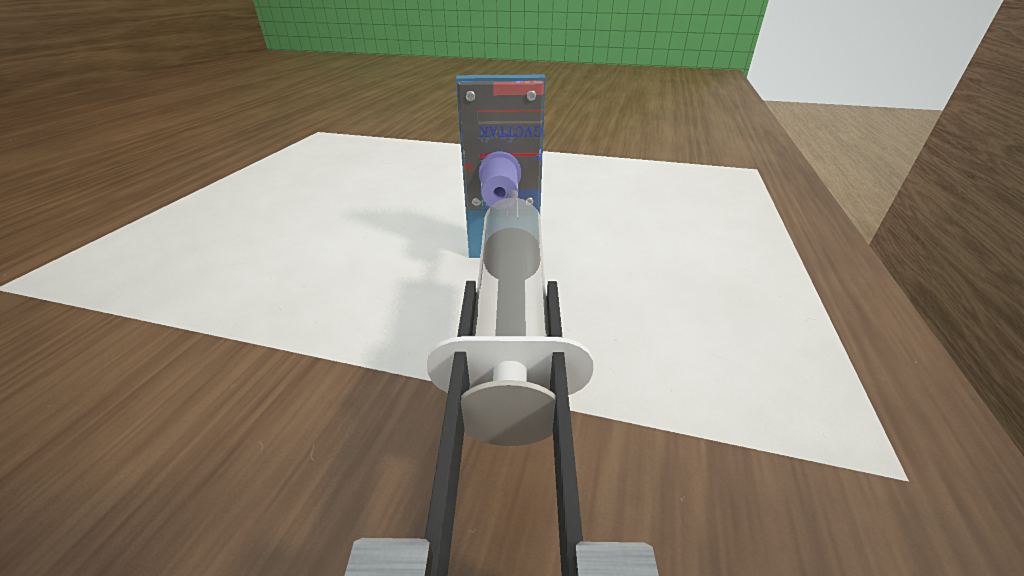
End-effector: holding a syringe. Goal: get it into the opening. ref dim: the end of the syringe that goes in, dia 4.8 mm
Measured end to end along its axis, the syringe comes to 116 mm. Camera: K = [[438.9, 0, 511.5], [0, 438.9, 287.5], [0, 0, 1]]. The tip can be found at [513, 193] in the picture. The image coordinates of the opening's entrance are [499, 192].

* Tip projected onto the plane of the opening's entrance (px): [513, 193]
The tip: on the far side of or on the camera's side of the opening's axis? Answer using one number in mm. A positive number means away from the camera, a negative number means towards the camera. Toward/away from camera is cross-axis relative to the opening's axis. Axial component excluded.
0.4
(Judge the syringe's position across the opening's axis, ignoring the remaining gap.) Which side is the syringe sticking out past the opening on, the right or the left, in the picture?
right
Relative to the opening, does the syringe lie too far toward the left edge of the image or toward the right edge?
It lies too far toward the right edge.
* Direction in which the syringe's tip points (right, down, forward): [0.01, -0.66, 0.75]
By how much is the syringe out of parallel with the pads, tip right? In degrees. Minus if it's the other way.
0
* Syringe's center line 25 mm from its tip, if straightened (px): [514, 218]
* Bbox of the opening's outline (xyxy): [493, 186, 505, 198]
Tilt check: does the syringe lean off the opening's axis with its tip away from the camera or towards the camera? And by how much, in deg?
5 deg towards
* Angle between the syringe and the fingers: 3 deg
